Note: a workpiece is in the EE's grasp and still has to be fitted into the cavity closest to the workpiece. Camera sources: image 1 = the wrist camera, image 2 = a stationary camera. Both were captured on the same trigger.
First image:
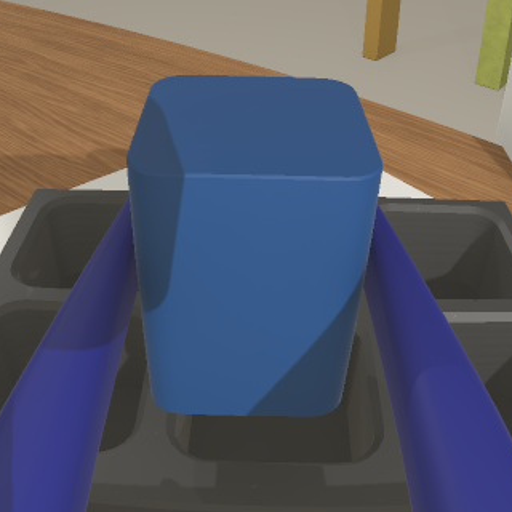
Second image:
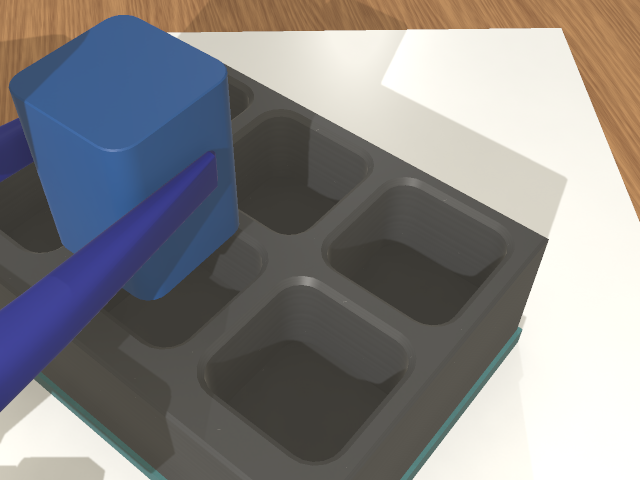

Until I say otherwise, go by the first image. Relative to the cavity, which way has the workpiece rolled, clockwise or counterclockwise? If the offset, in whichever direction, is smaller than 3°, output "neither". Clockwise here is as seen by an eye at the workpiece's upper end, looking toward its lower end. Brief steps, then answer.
Across its lower end, its midline runs from (159,344) to (333,347)
Matched to the cavity, that would run from (160,342) to (333,349)
So it's rolled about 1° counterclockwise
=> neither
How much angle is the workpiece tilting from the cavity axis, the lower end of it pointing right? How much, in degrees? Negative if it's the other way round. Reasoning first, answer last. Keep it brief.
Lower end at (246,346)
50 mm back along its center line: (253,163)
If it were straight, that would be at (250,162)
The difference has a component of 2.8 px right
At about 5.22 px/mm, that's 2.8 / 5.22 = 0.5 mm
Its upper end leans asin(0.5 / 50) = 1° that way, so its lower end points left
=> -1
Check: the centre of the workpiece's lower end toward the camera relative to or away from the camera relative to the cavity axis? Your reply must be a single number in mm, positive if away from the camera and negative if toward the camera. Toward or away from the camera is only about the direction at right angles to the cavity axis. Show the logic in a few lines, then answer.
The first image: lower end at (246,346), cavity at (275,379)
The second image: lower end at (151,230), cavity at (168,264)
Let g be the gap along the axis, d the offset away from the first image's camera, and s the offset to the right in the first image
s ≈ -7.4 mm
In the first image it looks 7.4 mm out along the axis: 0.66 g + 0.75 d + 0.03 s = 7.4
In the second image it looks -3.0 mm across the axis (right is positive): 0.82 d + 0.57 s = -3.0
Solving: g = 9.9 mm, d = 1.5 mm
=> 1.5
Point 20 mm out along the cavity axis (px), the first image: (279,321)
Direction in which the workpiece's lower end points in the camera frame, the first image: [-0.01, 0.82, 0.57]
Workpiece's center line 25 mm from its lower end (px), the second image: (139,173)
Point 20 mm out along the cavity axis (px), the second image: (159,222)
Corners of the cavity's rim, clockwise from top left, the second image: (60,272), (169,189), (273,256), (166,354)
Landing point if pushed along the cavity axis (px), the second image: (155,250)
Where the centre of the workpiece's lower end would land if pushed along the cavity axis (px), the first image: (246,373)
